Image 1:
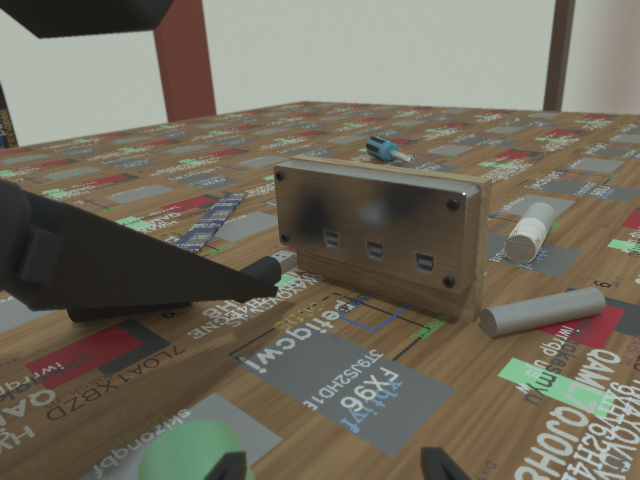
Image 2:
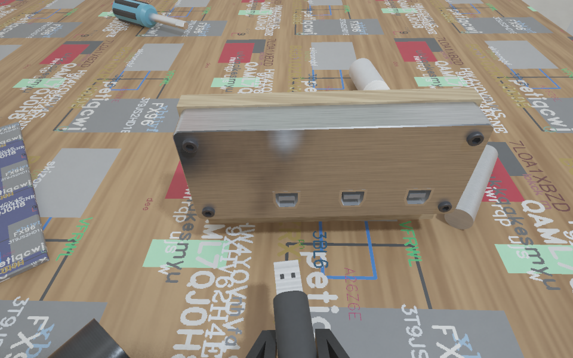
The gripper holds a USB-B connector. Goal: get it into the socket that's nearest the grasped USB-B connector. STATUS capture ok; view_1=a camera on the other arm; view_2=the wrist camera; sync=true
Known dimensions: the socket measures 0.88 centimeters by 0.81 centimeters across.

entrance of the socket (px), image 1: [331, 239]
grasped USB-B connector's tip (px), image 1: [288, 258]
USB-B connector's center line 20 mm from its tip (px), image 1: [260, 275]
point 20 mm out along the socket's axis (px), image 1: [305, 252]
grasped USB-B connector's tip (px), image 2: [286, 266]
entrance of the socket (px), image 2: [286, 200]
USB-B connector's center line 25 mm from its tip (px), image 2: [295, 343]
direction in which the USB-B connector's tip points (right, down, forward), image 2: [-0.11, -0.69, 0.72]
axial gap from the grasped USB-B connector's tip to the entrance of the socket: 30.7 mm
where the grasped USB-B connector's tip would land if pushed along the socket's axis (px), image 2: [285, 198]
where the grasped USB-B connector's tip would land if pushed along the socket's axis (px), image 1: [330, 238]

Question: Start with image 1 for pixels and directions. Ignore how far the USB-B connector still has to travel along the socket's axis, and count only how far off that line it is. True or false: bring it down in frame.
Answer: True

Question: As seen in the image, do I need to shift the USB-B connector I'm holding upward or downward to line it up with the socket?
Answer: downward

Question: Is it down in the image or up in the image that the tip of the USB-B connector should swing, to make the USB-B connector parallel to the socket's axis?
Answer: down

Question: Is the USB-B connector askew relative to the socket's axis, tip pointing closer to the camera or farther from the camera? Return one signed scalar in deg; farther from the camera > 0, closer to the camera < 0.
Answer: 5

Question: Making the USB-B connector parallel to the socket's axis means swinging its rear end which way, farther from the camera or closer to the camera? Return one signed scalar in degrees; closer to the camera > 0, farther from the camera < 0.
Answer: -5

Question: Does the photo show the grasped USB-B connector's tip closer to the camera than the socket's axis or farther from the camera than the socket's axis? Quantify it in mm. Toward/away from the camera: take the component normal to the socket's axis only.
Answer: farther, 0.1 mm

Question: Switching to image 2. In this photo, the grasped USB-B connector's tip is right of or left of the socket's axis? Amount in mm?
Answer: left, 0.6 mm

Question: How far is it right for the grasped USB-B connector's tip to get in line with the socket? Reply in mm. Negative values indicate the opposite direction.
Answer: 0.6
